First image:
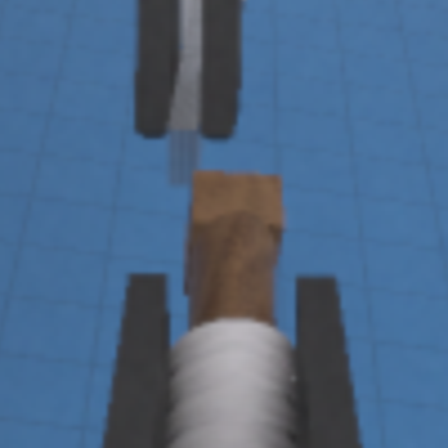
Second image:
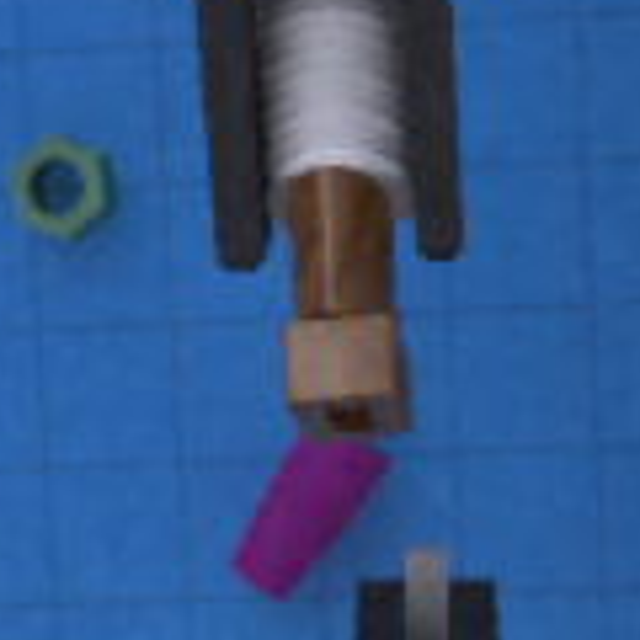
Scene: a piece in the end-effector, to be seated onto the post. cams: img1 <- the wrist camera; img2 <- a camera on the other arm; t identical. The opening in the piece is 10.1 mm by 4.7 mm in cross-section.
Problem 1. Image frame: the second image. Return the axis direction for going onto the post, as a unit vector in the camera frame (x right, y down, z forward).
[0.00, 1.00, 0.04]
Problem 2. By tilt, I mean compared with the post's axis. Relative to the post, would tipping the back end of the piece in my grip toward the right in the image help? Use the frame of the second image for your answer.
Yes
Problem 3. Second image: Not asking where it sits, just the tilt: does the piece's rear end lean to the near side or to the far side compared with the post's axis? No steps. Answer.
far side
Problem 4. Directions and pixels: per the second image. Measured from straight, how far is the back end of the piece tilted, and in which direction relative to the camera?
20°, away from the camera
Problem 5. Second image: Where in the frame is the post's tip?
[426, 544]
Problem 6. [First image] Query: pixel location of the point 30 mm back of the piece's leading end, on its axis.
[232, 398]
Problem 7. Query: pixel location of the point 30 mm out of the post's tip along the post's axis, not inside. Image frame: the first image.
[162, 276]
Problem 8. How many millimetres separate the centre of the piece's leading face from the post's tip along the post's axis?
13.7 mm
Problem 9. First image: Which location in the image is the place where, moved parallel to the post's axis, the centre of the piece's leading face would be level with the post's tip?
[238, 159]
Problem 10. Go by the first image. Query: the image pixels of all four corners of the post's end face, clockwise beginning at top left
[167, 128], [197, 129], [197, 186], [167, 185]
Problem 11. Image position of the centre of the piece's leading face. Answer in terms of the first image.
[232, 210]
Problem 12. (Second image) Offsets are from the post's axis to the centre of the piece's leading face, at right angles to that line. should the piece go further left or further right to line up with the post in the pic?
further right
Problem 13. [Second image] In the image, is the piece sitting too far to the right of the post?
No
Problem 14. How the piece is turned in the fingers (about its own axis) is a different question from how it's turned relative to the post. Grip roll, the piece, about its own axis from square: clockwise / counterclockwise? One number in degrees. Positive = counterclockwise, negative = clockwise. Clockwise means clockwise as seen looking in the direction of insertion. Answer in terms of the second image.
-5
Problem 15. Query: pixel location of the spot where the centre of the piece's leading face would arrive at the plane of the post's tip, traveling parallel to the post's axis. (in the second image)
[351, 545]
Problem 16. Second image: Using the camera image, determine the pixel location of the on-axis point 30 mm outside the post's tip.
[426, 270]
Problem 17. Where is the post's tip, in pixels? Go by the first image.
[182, 157]
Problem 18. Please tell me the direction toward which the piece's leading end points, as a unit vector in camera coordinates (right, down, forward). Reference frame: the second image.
[0.06, 0.95, -0.30]
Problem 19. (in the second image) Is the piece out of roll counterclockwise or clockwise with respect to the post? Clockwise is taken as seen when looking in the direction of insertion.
clockwise
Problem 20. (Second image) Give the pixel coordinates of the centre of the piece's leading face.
[351, 420]
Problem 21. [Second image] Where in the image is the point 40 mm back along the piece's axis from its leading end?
[334, 85]
